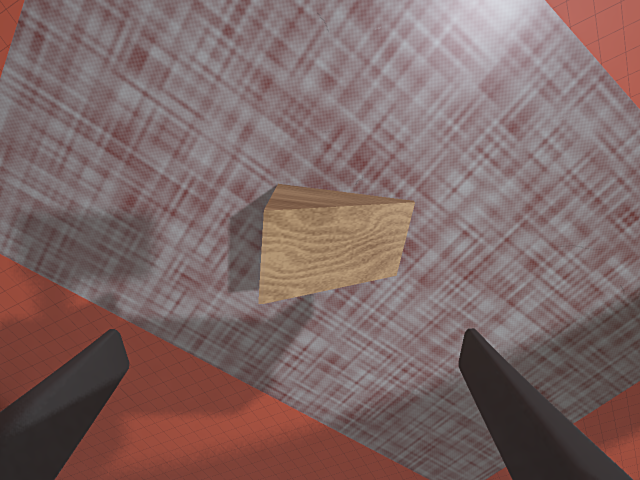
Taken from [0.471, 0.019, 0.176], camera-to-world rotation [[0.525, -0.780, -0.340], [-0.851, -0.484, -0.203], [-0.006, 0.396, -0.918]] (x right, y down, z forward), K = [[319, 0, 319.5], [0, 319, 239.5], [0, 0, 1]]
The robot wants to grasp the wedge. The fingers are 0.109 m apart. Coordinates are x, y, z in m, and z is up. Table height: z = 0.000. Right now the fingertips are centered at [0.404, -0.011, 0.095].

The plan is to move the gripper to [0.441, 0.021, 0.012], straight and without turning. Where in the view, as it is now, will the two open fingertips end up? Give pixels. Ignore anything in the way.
[178, 157] and [394, 155]

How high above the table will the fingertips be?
0.012 m

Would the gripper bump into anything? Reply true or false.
false
